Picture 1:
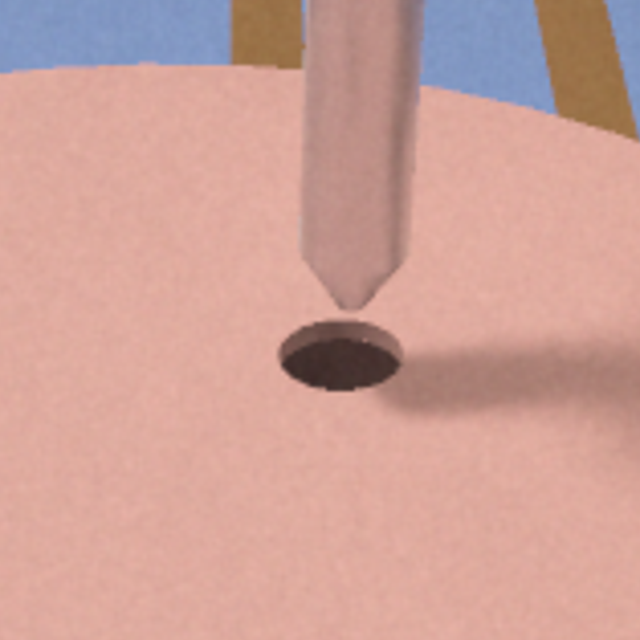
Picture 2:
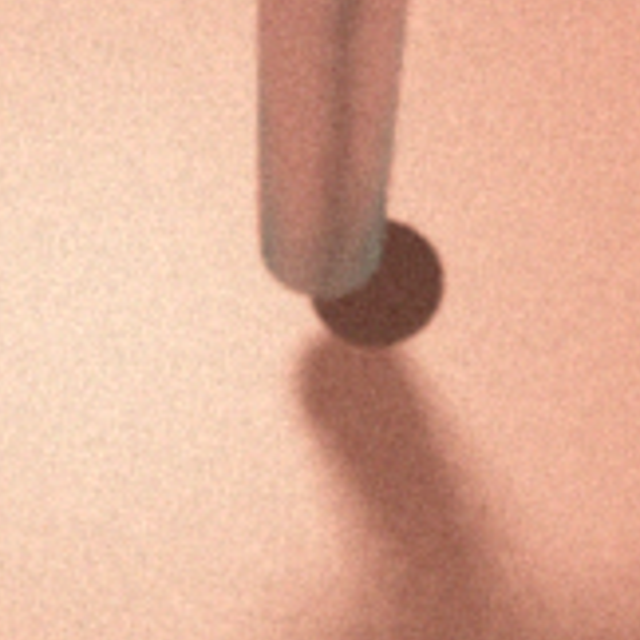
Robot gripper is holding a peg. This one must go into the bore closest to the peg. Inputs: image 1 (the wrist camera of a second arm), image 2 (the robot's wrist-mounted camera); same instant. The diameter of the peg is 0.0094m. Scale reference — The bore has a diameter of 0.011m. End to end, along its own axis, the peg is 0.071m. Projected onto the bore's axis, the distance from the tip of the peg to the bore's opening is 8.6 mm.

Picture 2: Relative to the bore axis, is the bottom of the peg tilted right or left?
Left

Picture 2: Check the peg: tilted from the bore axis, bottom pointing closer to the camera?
No

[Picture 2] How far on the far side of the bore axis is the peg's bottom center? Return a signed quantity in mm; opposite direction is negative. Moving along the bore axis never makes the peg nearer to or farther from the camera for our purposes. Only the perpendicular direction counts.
-2

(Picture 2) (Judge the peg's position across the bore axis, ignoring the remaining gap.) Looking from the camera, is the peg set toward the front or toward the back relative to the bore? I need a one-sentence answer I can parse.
It is set toward the front.

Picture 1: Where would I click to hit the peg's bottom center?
(351, 304)

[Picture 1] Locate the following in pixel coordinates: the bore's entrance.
(341, 354)

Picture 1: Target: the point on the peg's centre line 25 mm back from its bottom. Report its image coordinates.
(364, 39)

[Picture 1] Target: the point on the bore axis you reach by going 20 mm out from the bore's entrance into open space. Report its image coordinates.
(340, 158)

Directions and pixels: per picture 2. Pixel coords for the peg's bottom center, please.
(319, 266)

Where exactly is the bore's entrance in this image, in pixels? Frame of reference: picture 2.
(375, 281)

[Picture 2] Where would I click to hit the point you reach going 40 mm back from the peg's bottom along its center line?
(331, 26)

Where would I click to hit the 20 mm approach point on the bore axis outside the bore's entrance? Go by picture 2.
(376, 171)

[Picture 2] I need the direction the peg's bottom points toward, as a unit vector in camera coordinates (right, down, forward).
[-0.03, 0.52, 0.85]

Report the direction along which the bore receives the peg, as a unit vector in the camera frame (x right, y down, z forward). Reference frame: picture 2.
[0.00, 0.55, 0.83]

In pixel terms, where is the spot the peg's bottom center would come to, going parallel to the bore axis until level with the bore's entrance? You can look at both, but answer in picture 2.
(321, 310)

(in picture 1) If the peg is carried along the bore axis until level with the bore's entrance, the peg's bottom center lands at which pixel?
(351, 387)

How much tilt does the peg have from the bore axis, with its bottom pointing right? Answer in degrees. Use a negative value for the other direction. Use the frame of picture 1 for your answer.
-2

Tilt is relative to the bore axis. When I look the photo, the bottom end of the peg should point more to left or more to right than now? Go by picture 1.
right
